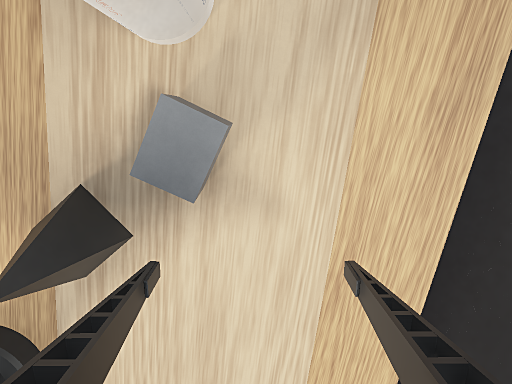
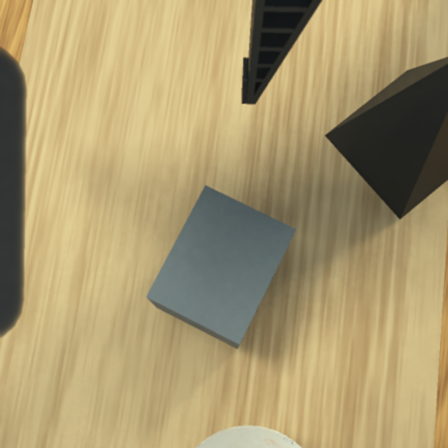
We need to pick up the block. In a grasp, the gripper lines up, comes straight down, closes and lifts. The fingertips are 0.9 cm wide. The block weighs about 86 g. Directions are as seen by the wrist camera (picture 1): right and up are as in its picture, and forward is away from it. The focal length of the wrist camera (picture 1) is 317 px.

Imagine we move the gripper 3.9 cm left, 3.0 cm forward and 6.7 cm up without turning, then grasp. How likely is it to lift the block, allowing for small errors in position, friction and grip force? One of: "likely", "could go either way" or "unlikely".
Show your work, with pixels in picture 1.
Open fingertips: (113, 153) and (270, 153)
Their height above the table: 2.8 cm
Way in: clear.
The fingers overlap it by 1.6 cm from their tips.
Width at the pads: 4.7 cm
Once gripped, the pads press on it about 20° from head-on.
Weight: about 86 g
Center of mass: (185, 146), 0.4 cm horizontally from the middle of where it's gripped
The pads can hold that.
Answer: likely

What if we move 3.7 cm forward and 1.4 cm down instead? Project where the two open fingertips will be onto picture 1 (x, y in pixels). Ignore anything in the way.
(177, 275) and (328, 275)

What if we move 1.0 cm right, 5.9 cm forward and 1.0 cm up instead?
(198, 236) and (335, 235)
